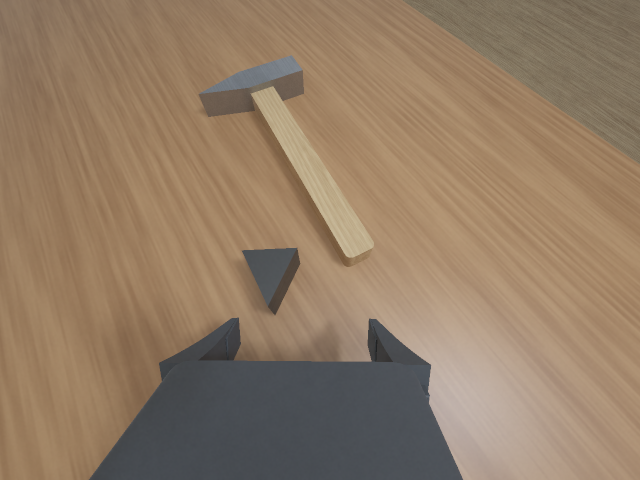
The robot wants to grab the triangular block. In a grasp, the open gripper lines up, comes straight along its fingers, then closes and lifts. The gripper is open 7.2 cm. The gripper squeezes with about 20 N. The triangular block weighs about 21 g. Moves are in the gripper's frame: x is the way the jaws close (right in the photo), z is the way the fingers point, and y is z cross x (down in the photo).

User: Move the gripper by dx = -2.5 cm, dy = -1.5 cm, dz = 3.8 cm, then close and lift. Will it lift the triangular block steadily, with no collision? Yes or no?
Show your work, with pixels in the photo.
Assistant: Open fingertips: (217, 279) and (323, 279)
Their height above the table: 2.3 cm
Way in: clear.
The fingers overlap it by 1.8 cm from their tips.
Width at the pads: 2.4 cm
Once gripped, the pads press on it about 25° from head-on.
Weight: about 21 g
Center of mass: (272, 274)
The pads can hold that.
Answer: Yes

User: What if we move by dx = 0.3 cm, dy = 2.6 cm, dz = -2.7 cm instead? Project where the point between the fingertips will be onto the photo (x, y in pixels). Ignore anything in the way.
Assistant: (306, 407)

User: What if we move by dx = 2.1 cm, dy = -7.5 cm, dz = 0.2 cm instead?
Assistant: (344, 196)

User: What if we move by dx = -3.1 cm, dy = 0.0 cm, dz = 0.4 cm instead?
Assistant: (251, 327)
